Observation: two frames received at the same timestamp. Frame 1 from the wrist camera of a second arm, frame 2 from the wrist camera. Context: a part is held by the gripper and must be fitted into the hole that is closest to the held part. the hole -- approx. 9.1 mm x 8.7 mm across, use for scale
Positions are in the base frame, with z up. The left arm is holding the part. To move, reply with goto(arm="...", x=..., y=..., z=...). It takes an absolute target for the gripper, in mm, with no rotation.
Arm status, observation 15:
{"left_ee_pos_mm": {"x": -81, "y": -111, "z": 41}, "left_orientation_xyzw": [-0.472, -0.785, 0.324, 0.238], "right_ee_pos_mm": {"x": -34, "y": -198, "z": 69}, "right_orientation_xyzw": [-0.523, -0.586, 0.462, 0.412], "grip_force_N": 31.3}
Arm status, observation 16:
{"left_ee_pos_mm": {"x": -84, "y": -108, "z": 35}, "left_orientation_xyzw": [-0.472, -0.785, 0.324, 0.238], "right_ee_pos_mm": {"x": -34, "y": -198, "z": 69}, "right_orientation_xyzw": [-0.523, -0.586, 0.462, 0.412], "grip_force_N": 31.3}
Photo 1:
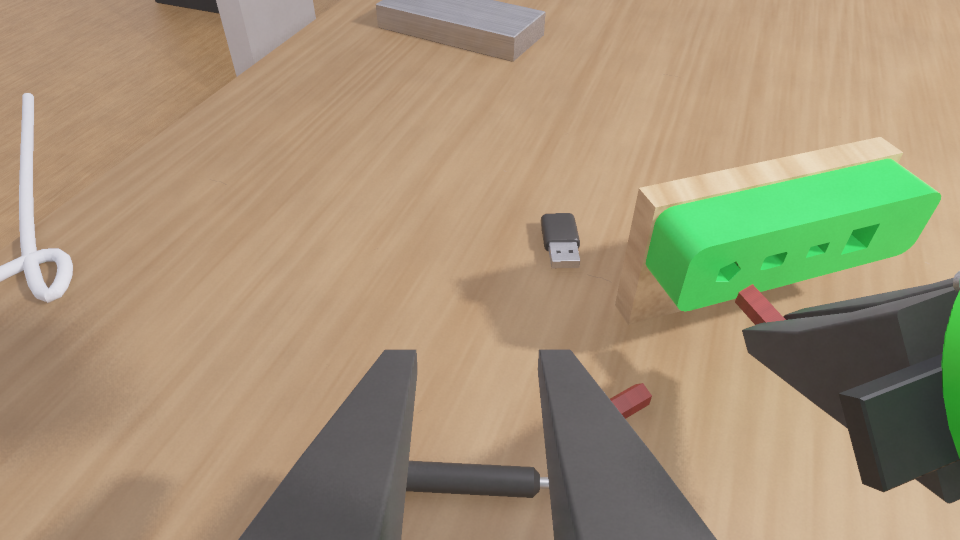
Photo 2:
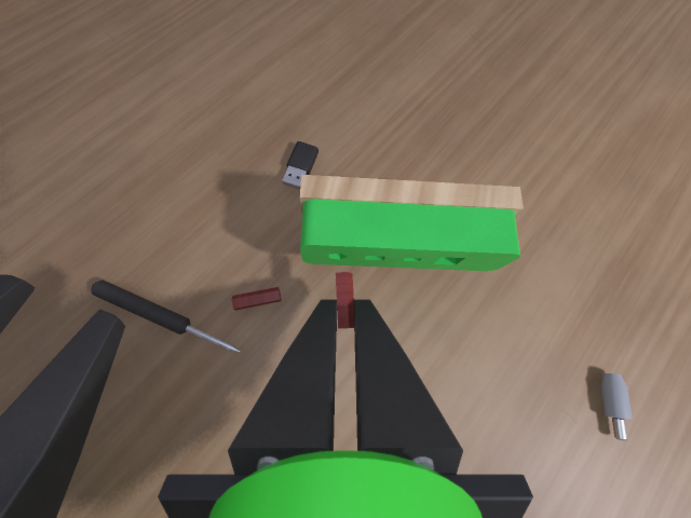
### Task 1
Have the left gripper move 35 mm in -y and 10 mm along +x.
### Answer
goto(arm="left", x=-74, y=-143, z=35)
